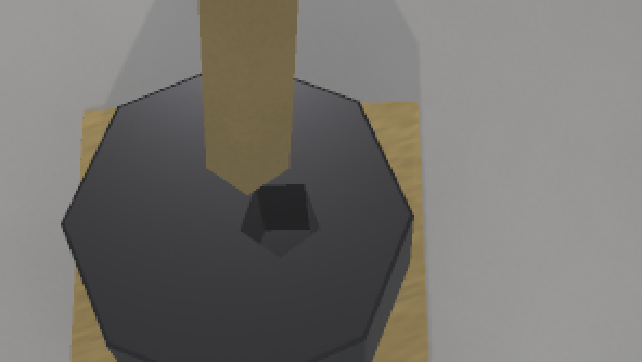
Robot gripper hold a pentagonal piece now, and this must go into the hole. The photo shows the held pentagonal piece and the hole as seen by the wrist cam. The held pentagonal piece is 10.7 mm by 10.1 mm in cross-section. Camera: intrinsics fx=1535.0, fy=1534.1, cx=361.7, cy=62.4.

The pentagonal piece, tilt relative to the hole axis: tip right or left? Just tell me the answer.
left
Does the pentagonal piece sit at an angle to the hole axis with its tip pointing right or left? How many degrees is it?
5° left
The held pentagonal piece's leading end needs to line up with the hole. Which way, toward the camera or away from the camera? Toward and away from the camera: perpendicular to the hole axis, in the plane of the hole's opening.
away
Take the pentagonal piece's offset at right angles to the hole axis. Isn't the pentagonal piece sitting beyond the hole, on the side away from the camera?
No
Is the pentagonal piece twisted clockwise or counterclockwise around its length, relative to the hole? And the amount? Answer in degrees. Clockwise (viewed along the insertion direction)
0°
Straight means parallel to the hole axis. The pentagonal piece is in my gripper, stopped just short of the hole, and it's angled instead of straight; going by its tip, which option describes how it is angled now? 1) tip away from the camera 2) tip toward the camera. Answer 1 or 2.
2
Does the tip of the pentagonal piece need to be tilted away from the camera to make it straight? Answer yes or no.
yes
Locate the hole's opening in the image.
[280, 217]
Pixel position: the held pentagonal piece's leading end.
[248, 156]
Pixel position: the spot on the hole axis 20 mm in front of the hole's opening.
[272, 173]
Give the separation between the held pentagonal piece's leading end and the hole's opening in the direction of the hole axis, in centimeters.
3.5
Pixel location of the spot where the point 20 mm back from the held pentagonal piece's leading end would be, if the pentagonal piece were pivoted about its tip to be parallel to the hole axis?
[235, 98]
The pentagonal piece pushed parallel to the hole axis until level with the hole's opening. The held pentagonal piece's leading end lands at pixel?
[264, 235]
